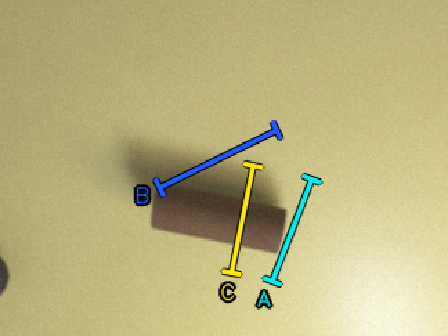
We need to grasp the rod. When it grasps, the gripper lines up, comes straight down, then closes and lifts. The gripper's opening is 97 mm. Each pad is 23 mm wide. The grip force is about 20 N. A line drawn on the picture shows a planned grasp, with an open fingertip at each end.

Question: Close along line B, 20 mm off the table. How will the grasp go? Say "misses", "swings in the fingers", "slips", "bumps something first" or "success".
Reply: bumps something first
